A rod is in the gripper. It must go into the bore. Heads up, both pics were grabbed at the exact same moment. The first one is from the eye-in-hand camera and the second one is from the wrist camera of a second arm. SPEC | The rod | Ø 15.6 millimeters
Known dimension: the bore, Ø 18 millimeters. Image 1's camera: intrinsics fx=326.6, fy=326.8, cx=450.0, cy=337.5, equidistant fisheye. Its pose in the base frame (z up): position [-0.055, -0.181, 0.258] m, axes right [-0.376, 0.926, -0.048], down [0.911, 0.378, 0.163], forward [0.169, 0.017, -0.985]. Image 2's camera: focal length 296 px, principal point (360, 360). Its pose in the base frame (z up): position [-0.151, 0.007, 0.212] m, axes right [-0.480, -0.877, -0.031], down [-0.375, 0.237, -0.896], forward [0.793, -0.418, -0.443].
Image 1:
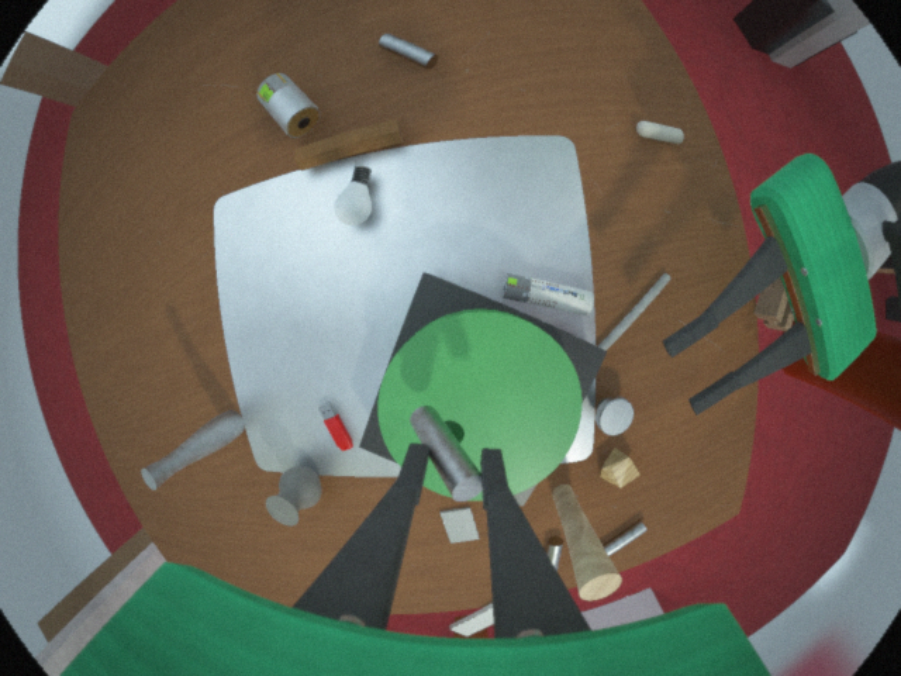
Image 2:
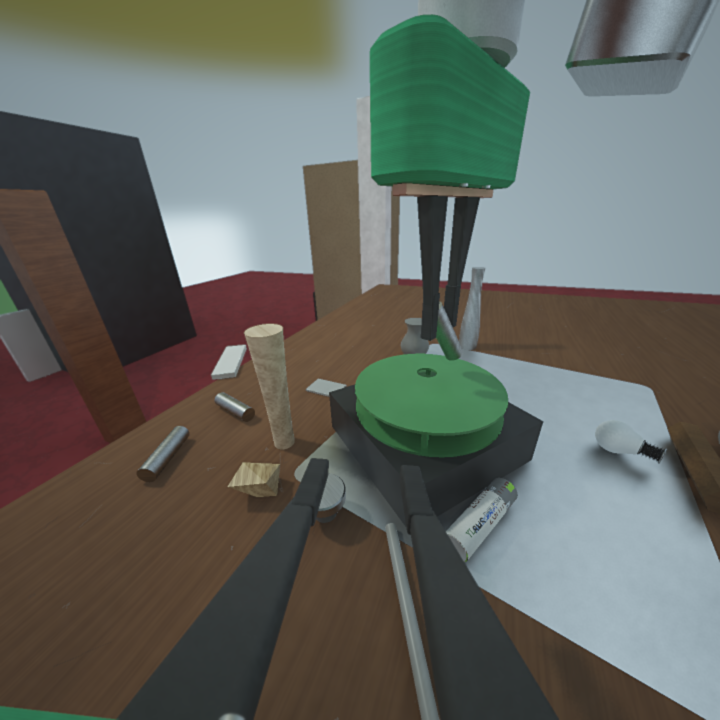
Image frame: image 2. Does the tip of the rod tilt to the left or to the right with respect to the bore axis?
right

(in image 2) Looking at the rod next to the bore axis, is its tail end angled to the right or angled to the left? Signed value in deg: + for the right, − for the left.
-23

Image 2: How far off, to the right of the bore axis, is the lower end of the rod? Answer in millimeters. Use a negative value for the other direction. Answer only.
+22.0

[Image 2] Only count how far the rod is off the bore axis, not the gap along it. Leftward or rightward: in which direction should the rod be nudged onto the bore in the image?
Leftward

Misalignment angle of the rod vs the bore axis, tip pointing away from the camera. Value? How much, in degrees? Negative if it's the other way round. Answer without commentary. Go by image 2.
+21

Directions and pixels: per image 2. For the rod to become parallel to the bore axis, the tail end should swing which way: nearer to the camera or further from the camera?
further

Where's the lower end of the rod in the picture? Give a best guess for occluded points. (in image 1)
(423, 417)

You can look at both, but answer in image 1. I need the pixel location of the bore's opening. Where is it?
(449, 433)

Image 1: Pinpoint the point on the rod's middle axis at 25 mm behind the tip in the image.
(442, 447)

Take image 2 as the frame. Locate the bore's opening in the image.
(426, 372)

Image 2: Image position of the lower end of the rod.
(454, 354)

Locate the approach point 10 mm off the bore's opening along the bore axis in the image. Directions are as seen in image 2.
(427, 362)

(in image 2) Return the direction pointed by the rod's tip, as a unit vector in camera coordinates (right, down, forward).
[0.50, 0.67, 0.56]

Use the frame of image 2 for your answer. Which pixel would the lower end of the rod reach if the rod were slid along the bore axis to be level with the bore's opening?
(451, 372)

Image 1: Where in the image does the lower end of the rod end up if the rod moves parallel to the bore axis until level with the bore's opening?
(427, 405)

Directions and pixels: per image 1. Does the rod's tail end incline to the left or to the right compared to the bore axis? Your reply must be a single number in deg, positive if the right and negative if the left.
+29
